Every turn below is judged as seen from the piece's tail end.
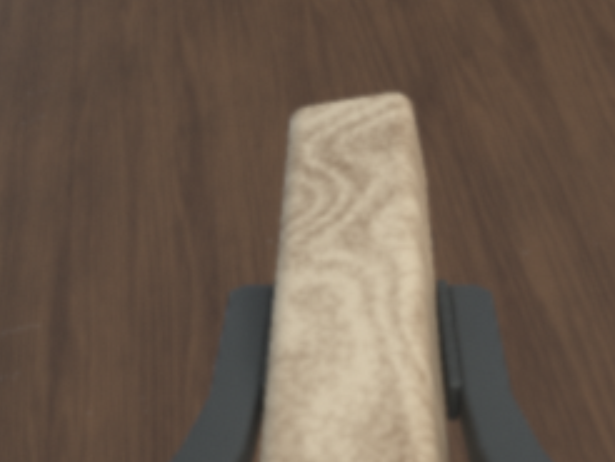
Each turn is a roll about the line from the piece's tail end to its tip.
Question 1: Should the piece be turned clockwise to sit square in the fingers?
Yes

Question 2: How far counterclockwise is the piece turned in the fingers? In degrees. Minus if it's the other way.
11
